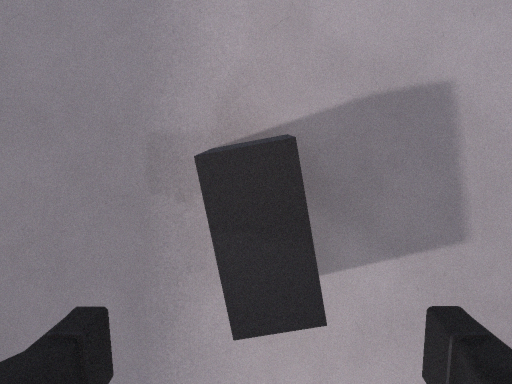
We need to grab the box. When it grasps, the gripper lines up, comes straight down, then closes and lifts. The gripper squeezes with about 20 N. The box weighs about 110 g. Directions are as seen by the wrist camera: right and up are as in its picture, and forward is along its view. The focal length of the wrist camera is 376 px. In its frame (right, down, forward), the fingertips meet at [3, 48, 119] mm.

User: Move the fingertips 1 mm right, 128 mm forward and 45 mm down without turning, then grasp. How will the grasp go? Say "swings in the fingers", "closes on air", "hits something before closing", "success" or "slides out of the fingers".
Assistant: slides out of the fingers

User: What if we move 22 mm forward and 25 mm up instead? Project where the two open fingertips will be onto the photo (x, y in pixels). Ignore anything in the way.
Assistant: [133, 252] and [397, 251]

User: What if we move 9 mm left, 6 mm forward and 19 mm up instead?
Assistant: [91, 278] and [387, 278]

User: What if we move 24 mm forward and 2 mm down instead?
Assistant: [135, 323] and [395, 323]

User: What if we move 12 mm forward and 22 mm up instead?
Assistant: [125, 265] and [407, 264]

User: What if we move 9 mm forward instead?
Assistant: [121, 332] and [411, 332]

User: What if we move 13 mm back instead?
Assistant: [93, 361] and [445, 362]
